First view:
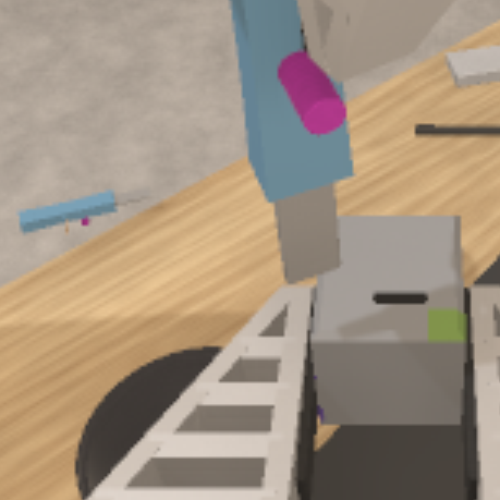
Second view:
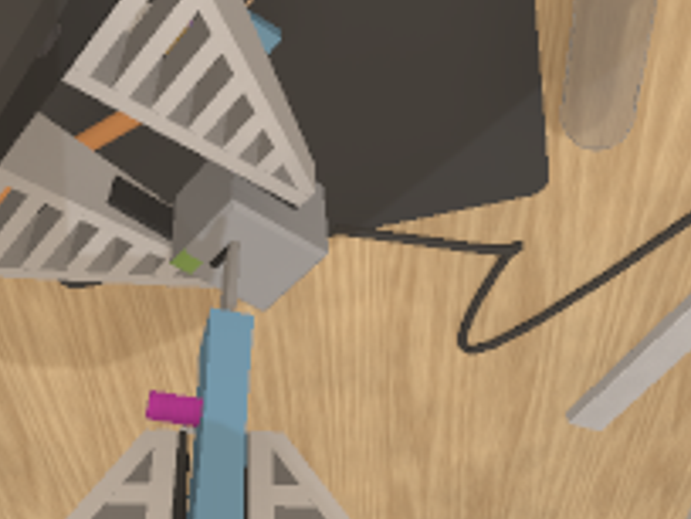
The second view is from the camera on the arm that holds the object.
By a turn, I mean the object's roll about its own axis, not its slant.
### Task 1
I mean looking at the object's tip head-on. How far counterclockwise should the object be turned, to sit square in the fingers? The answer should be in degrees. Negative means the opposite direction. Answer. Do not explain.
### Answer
-11

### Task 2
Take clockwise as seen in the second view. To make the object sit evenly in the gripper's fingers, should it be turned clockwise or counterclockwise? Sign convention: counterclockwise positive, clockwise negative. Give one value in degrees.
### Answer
11
